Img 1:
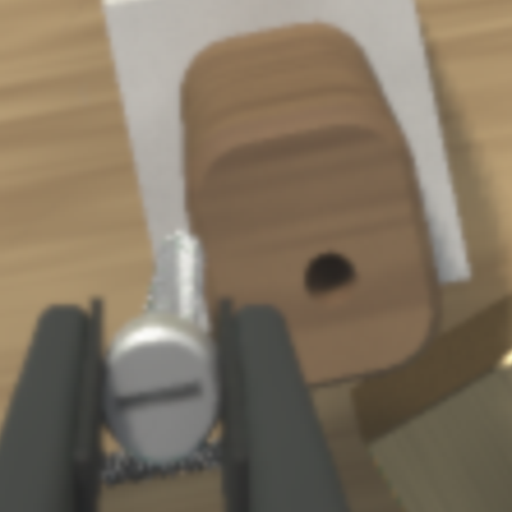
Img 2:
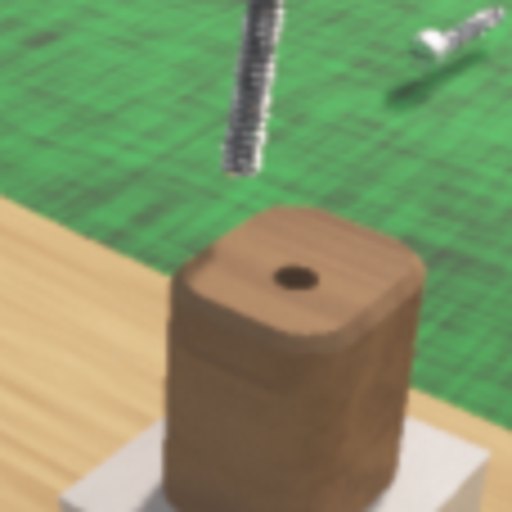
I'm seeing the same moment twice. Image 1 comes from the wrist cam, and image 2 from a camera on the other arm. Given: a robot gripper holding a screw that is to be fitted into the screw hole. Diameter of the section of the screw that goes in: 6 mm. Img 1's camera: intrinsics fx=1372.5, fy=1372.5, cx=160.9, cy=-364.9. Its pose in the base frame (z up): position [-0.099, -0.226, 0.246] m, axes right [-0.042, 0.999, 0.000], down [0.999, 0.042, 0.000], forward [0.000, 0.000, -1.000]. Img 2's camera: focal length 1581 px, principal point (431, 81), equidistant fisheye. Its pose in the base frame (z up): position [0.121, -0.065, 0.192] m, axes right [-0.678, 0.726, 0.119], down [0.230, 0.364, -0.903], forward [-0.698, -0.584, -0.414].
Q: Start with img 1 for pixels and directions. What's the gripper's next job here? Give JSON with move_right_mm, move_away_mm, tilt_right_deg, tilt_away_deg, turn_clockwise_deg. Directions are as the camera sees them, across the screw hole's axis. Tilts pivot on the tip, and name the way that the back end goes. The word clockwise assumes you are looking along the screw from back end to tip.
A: {"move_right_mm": 18.1, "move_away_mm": 8.8, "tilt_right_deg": 2, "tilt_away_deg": 10, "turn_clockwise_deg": 0}
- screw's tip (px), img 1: (181, 257)
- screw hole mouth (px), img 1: (330, 279)
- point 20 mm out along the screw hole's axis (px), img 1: (352, 361)
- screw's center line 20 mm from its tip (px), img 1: (173, 309)
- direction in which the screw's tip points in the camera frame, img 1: [0.06, 0.16, 0.99]
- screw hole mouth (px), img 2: (296, 278)
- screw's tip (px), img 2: (238, 171)
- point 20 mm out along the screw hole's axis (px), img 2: (307, 155)
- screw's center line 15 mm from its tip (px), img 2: (252, 76)
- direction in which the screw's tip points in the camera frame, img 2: [-0.18, 0.95, 0.26]
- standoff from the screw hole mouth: 7.1 mm
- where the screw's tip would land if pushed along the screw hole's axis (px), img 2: (235, 211)
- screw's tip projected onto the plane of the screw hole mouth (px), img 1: (180, 232)
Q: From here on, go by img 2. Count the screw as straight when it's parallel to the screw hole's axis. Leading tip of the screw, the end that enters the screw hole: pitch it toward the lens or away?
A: Away
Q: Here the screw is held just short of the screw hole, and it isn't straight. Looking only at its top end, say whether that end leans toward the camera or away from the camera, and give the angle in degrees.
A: Away from the camera, 9°
